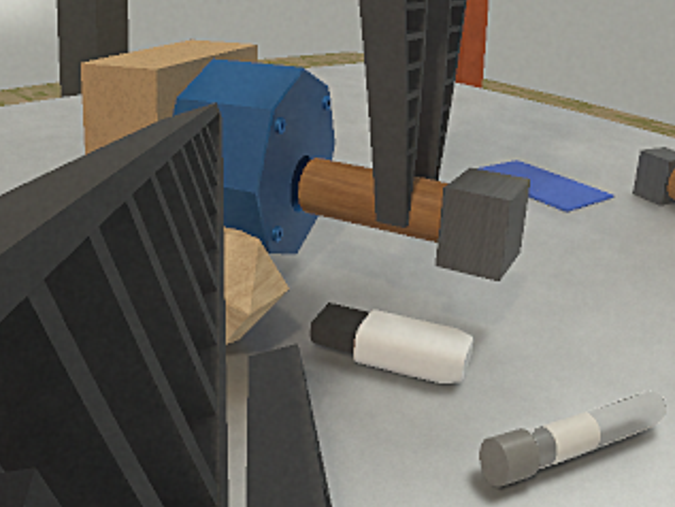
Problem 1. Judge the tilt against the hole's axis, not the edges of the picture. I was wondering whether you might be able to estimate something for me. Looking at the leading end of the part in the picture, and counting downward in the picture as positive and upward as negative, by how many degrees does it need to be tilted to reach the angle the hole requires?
+2°
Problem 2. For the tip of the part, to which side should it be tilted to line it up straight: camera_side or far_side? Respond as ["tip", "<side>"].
["tip", "camera_side"]
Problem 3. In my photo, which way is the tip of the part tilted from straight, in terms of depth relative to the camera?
Away from the camera
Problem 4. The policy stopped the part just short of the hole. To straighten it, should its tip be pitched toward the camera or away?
Its tip should be pitched toward the camera.
